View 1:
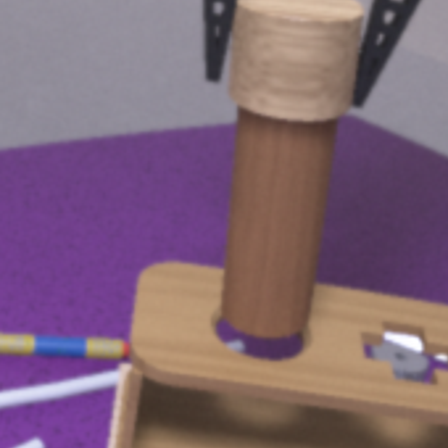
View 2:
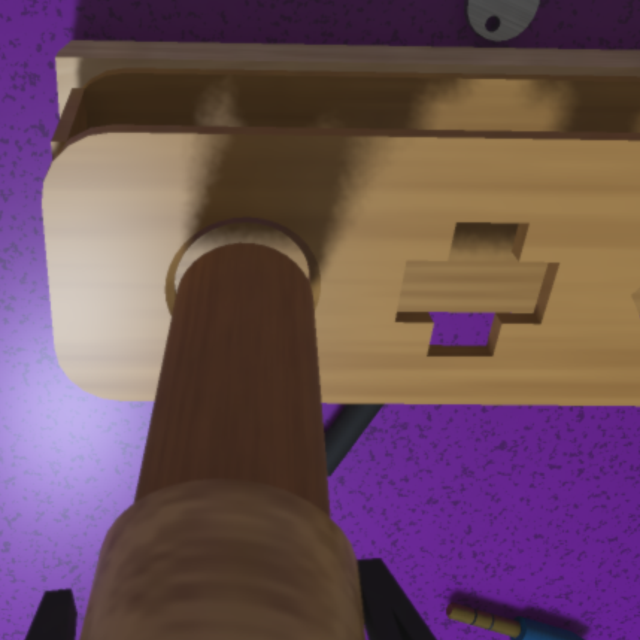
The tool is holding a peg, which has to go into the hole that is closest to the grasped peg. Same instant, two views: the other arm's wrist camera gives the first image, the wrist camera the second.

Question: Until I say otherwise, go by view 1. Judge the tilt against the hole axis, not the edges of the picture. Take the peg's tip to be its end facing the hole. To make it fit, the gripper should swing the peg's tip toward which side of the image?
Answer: Left

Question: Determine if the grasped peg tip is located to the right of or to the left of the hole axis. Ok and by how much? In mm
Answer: left, 0.1 mm

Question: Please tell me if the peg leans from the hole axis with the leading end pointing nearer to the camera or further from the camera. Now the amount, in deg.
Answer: further, 1 degree

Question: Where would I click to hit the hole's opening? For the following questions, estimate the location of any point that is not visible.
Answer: (261, 328)

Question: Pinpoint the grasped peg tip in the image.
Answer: (264, 315)

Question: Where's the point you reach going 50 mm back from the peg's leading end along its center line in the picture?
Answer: (281, 171)

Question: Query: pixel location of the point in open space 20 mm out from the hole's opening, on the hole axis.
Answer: (274, 275)

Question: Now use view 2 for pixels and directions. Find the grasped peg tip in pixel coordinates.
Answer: (244, 302)

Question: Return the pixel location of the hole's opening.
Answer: (242, 290)

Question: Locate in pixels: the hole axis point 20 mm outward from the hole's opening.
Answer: (249, 340)

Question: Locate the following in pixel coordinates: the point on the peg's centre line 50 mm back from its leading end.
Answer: (234, 460)

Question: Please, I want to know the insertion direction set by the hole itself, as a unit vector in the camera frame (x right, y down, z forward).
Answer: [-0.01, -0.57, 0.82]

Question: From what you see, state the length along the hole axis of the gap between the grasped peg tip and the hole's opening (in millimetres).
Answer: 5.3 mm

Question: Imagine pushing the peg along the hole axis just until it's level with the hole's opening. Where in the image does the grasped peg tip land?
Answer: (242, 289)

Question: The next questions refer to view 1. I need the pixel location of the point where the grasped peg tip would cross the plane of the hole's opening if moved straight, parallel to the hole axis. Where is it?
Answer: (261, 328)
